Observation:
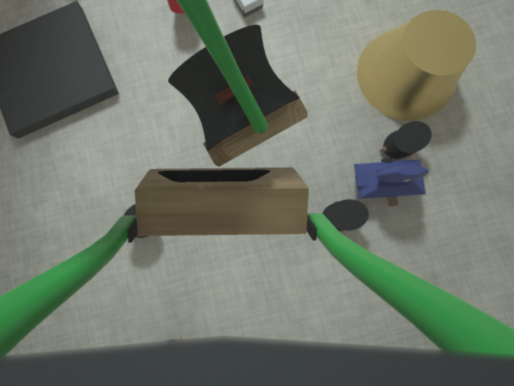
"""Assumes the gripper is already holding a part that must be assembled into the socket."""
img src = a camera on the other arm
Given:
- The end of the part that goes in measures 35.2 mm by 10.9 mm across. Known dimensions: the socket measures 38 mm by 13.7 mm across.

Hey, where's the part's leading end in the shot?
(262, 142)

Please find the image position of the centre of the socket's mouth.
(213, 175)

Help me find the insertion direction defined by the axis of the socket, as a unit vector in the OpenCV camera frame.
[0.01, 0.96, 0.27]

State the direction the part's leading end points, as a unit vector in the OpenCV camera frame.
[0.49, 0.87, 0.01]

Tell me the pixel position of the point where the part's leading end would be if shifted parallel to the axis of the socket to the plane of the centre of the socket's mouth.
(261, 174)

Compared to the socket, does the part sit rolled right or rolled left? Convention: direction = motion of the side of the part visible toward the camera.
left

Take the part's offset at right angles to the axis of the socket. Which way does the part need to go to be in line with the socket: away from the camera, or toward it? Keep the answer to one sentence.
It needs to go toward the camera.

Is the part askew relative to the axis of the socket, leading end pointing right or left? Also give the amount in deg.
right, 29°

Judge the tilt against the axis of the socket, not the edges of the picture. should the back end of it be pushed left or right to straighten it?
right

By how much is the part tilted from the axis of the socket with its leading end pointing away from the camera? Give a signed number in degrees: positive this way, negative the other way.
-14

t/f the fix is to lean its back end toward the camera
true
